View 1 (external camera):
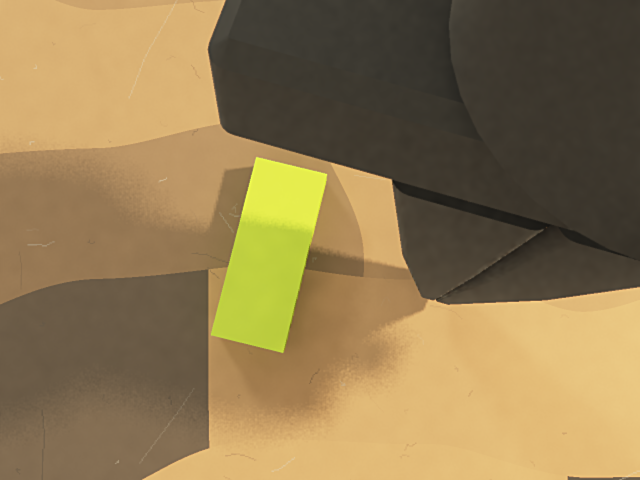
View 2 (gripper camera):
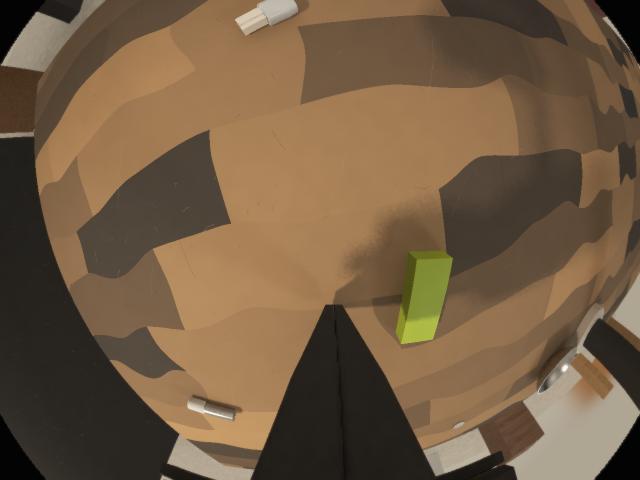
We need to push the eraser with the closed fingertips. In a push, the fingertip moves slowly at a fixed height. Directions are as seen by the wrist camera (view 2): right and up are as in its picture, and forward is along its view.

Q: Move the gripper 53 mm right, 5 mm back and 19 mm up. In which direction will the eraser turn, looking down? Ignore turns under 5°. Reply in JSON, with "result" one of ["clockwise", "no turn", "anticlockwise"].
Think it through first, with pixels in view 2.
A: The push goes from (333, 309) to (422, 276).
In view 2, it goes mostly right.
The center of mass is at (422, 299).
The push's line passes above the center of mass.
Pushing right, above the center of mass, turns it clockwise.
Answer: {"result": "clockwise"}

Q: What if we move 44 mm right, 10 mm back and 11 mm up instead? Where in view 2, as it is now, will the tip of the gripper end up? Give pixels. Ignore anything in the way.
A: (412, 292)

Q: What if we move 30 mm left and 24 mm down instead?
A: (283, 344)

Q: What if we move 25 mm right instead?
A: (375, 308)

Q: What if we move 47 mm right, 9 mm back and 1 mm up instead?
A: (414, 307)

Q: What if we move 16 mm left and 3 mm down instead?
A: (305, 313)

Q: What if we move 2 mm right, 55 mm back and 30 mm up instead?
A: (350, 273)
